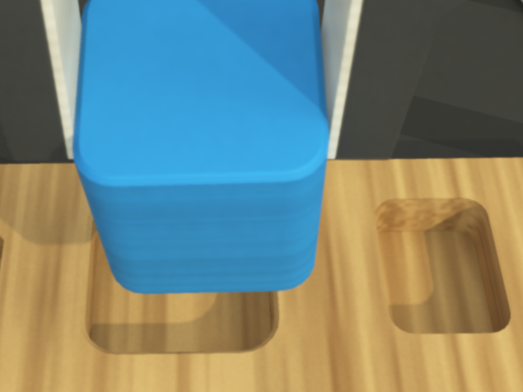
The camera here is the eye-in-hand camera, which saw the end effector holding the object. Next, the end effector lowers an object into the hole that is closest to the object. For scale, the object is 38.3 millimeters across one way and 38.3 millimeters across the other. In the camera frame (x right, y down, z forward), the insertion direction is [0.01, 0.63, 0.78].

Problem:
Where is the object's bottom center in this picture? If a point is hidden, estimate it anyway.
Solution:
(211, 201)
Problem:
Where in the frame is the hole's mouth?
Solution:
(179, 265)
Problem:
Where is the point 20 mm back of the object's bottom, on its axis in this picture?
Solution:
(206, 150)
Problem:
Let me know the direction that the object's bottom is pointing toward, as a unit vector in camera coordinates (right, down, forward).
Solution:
[0.05, 0.51, 0.86]
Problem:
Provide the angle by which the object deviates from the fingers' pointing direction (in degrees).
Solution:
9°
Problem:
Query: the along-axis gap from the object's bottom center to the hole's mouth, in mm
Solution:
26.1 mm
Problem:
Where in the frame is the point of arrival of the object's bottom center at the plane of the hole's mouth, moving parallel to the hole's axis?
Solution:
(212, 271)
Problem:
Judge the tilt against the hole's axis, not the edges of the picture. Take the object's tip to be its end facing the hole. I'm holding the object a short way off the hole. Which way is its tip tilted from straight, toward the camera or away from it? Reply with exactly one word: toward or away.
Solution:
away
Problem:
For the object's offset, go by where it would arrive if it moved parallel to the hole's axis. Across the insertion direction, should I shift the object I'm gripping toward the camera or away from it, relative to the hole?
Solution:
I should shift it away from the camera.
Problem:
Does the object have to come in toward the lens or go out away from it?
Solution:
out
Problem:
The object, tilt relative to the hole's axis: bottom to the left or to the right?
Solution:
right
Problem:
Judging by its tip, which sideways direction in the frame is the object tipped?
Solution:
Right
